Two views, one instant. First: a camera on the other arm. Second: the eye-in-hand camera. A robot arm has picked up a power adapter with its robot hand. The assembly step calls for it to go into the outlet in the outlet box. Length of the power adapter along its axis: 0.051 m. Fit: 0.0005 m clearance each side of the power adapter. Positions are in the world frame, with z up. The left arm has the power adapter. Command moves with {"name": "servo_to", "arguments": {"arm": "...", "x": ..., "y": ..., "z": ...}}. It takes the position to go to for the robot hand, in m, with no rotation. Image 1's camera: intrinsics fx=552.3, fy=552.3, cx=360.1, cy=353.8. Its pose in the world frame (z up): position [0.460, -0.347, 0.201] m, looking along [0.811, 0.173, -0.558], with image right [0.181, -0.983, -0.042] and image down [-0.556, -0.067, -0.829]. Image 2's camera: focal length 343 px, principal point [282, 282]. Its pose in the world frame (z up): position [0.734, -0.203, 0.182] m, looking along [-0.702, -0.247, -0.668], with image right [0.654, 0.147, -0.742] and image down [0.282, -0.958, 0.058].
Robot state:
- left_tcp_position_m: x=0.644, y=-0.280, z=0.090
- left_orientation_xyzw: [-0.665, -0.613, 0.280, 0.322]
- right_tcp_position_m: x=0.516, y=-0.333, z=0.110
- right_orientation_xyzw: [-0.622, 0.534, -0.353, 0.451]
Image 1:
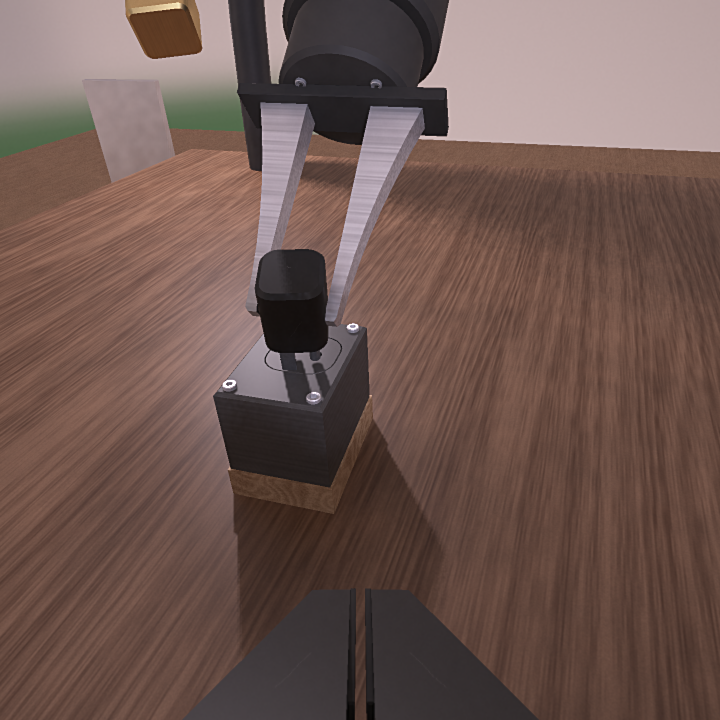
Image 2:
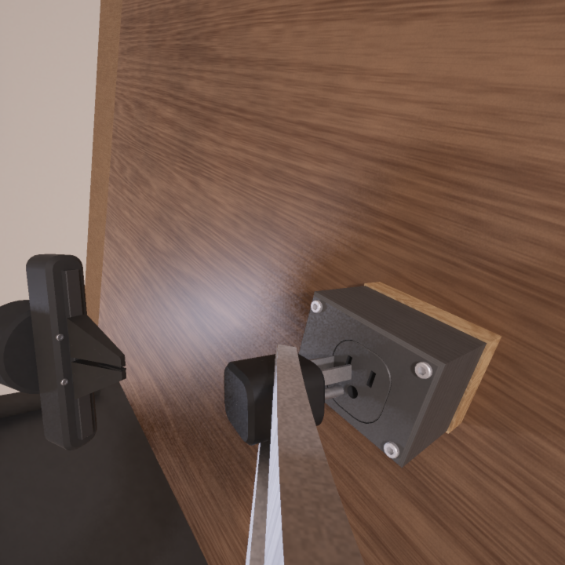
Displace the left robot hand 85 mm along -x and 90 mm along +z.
{"name": "servo_to", "arguments": {"arm": "left", "x": 0.559, "y": -0.280, "z": 0.180}}
